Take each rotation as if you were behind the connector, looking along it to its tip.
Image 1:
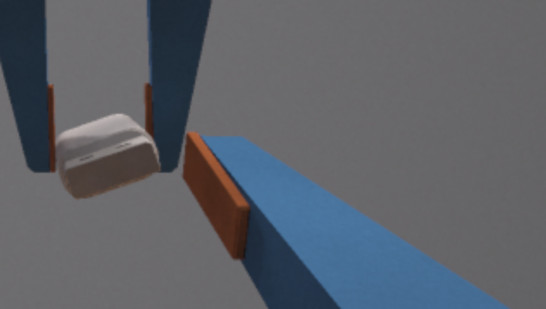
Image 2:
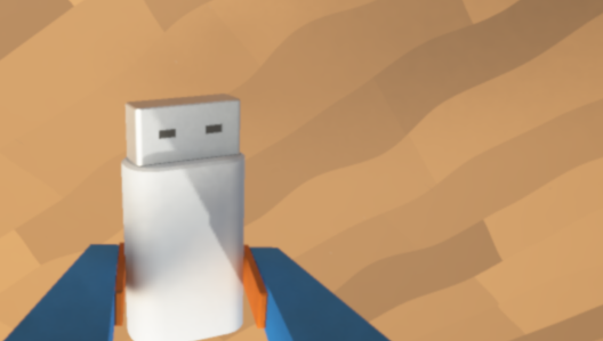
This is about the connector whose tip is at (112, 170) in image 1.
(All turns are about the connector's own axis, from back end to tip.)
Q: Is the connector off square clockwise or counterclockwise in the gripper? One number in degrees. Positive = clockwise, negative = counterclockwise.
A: 19
